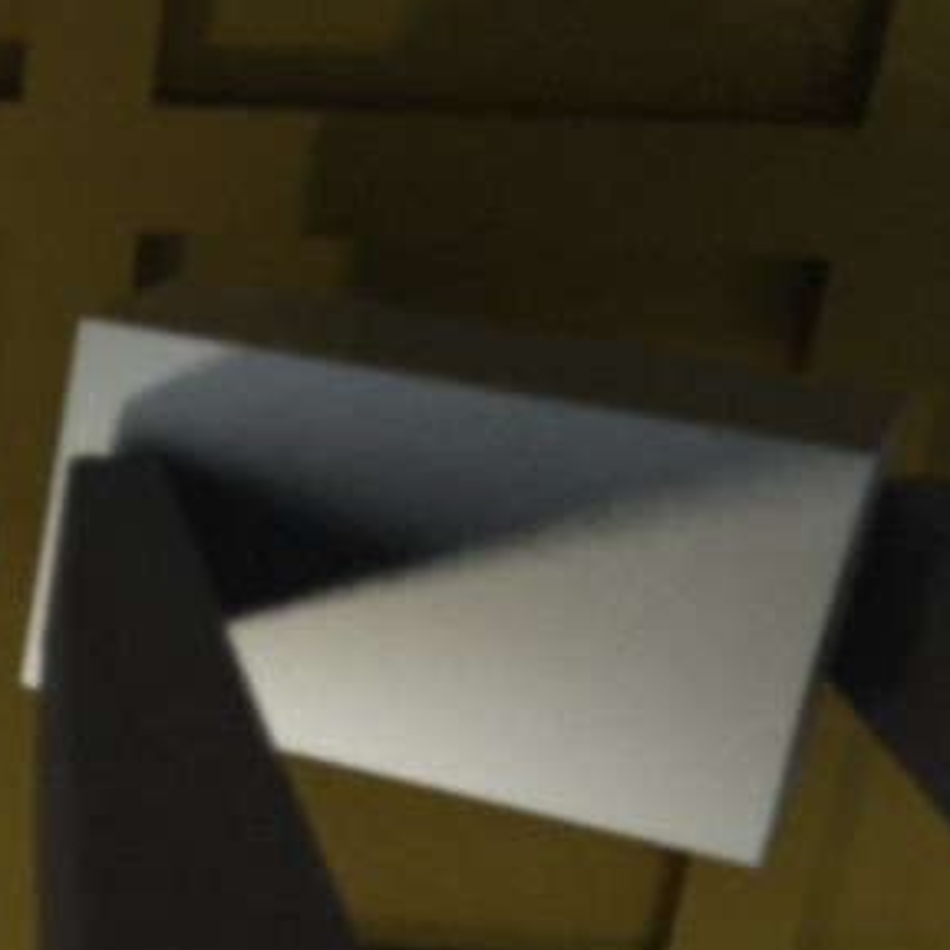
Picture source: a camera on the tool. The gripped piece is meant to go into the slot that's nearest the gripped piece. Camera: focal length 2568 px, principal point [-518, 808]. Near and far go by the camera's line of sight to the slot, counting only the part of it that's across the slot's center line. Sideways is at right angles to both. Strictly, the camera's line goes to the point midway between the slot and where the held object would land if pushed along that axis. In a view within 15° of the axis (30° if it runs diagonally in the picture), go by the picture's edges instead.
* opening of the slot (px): [446, 419]
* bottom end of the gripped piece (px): [483, 510]
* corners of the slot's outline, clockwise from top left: [137, 230], [833, 258], [750, 605], [102, 563]
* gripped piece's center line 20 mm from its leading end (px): [412, 575]
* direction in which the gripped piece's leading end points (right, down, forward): [0.53, -0.29, 0.80]
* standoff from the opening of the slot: 20.5 mm
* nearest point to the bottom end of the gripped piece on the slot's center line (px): [480, 524]
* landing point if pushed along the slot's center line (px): [449, 406]
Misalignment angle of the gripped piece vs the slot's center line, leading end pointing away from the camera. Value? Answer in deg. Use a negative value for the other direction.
16
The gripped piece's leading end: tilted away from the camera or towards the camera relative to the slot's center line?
away
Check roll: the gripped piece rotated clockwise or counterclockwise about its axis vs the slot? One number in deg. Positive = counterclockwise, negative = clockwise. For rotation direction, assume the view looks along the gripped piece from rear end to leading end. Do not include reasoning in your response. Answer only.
-2
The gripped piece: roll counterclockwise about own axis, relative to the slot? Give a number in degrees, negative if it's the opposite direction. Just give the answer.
-2
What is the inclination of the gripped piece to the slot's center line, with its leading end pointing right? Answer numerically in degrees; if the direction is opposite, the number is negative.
14
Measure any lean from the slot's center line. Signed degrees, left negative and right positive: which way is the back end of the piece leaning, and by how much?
-14°
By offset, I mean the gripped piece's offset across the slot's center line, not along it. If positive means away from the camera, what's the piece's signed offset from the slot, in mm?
-1.0 mm
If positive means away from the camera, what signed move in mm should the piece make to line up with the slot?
+1.0 mm
